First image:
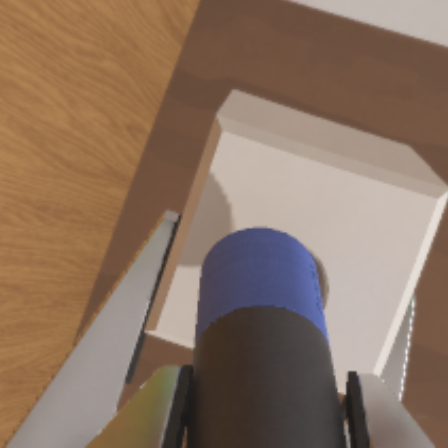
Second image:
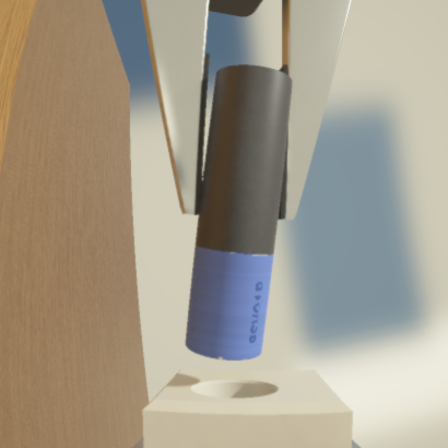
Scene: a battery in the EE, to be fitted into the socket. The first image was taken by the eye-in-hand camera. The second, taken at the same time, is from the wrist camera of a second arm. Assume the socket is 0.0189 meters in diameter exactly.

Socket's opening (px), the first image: (269, 289)
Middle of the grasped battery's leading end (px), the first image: (258, 277)
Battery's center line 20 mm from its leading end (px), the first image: (261, 346)
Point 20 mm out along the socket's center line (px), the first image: (266, 332)
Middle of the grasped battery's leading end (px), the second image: (223, 348)
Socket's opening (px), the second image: (234, 388)
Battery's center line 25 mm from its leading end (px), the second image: (235, 244)
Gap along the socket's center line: 8.7 mm
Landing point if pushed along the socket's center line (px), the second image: (223, 384)
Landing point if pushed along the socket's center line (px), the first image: (260, 262)

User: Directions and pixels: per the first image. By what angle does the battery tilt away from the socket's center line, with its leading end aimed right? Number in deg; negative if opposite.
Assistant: -4

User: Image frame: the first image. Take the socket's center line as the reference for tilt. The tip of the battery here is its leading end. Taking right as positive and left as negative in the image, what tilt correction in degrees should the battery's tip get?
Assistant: 4°

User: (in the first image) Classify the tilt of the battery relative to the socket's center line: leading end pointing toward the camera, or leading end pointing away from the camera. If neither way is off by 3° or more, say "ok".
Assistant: Toward

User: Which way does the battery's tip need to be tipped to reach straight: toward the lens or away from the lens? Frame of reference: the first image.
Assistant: Away from the lens, by 11°.

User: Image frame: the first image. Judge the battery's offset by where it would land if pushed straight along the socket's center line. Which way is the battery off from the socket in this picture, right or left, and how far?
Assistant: Left, 1.8 mm

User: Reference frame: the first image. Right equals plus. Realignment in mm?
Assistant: 1.8 mm

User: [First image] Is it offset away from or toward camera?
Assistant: Toward

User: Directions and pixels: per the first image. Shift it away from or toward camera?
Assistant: Away
